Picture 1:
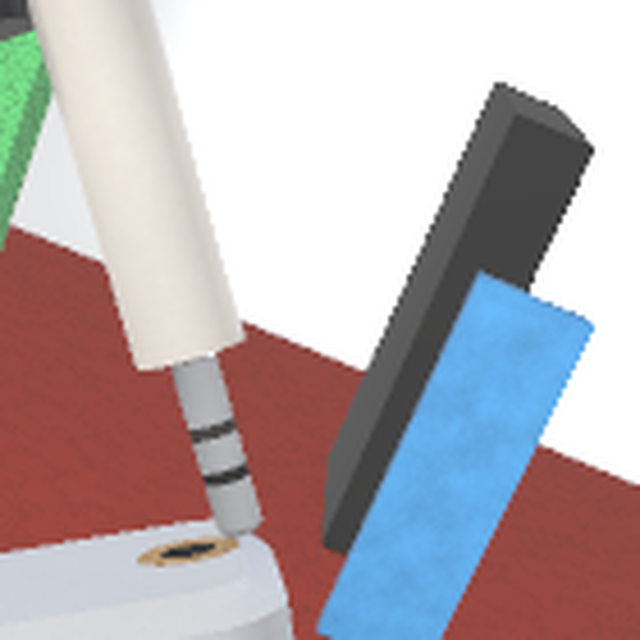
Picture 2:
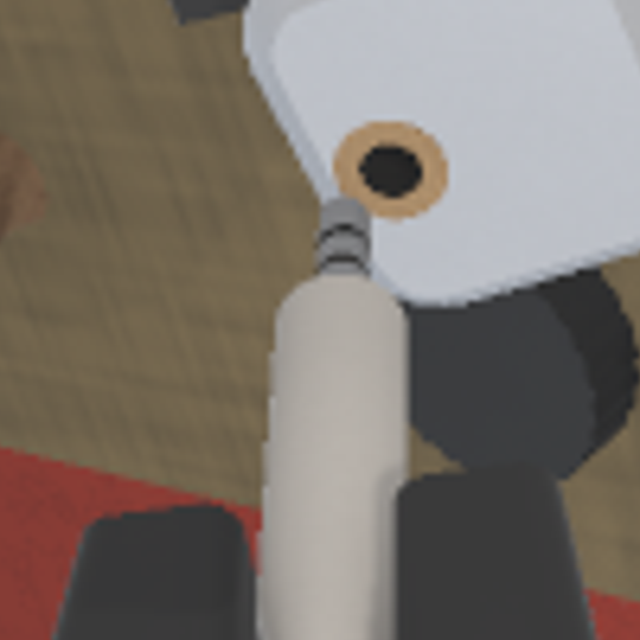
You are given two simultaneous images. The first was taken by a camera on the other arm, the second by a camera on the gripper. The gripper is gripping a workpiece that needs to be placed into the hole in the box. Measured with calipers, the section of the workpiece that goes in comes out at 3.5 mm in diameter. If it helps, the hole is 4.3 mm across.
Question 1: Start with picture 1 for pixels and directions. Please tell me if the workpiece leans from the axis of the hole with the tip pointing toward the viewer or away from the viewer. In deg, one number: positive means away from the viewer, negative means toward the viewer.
0
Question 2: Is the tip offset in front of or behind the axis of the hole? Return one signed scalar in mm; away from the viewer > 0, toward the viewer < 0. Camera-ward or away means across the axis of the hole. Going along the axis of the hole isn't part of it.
2.0
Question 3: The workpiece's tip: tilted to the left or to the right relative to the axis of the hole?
Right
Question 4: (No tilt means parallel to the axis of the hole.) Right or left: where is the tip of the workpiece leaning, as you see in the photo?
right
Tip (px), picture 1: x=242, y=532
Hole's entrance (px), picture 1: x=188, y=551
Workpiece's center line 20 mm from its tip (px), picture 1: x=167, y=272
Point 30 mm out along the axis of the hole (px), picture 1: x=117, y=136
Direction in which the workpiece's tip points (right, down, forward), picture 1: [0.28, 0.91, 0.32]
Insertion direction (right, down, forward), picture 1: [0.16, 0.93, 0.32]
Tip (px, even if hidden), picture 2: x=344, y=214
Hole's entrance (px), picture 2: x=391, y=170
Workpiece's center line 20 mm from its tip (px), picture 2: x=339, y=383
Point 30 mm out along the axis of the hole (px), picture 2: x=333, y=452
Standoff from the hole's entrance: 0.3 mm
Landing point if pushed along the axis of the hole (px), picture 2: x=345, y=211
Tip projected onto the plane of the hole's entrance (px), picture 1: x=243, y=536
